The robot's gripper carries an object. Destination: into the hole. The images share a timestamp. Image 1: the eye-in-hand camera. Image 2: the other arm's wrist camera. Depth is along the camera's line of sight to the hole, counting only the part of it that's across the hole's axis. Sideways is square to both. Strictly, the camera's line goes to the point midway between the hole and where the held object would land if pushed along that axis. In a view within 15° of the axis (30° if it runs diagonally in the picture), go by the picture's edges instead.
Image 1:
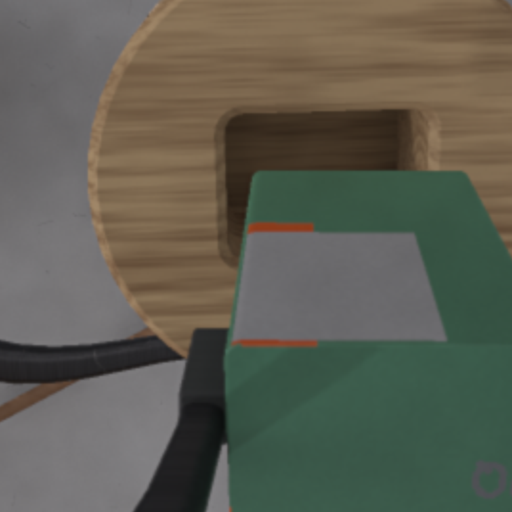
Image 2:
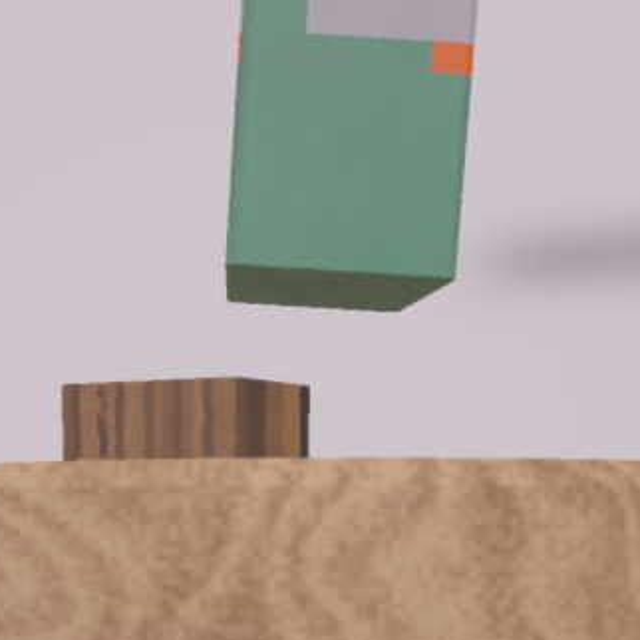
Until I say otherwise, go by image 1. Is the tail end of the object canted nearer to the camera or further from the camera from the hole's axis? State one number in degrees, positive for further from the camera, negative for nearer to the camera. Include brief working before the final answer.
Leading end at [358, 241]
50 mm back along its center line: [385, 415]
If it were straight, that would be at [425, 391]
The difference has a component of 8.3 px further from the camera
At about 7.28 px/mm, that's 8.3 / 7.28 = 1.1 mm
Its tail end leans asin(1.1 / 50) = 1° that way, so its leading end points nearer to the camera
Final answer: 1

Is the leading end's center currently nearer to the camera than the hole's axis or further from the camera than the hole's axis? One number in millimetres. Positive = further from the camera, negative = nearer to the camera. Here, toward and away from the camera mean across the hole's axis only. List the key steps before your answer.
Image 1: leading end at [358, 241], hole at [328, 188]
Image 2: leading end at [324, 292], hole at [309, 469]
Let g be the gap along the axis, d the offset away from image 1's camera, and s the offset to the right in image 1
s ≈ 1.2 mm
In image 1 it looks 10.8 mm out along the axis: 0.32 g + 0.95 d - 0.01 s = 10.8
In image 2 it looks 24.1 mm out along the axis: 1.0 g - 0.01 d - 0.02 s = 24.1
Solving: g = 24.2 mm, d = 3.2 mm
Final answer: 3.2

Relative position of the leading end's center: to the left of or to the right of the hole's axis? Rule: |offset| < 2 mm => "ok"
ok

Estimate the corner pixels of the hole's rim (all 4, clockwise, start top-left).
[223, 116], [431, 110], [427, 256], [228, 263]

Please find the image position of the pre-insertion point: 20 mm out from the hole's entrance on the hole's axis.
[342, 221]

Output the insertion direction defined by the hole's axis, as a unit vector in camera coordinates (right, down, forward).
[-0.07, -0.25, 0.97]

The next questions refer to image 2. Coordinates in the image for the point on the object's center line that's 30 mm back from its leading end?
[340, 65]

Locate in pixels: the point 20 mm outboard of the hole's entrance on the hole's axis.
[308, 320]

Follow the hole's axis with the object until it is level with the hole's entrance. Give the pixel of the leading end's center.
[325, 470]

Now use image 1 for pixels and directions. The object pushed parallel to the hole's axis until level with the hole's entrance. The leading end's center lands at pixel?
[339, 199]

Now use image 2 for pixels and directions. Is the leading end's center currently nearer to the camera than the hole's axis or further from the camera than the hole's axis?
further
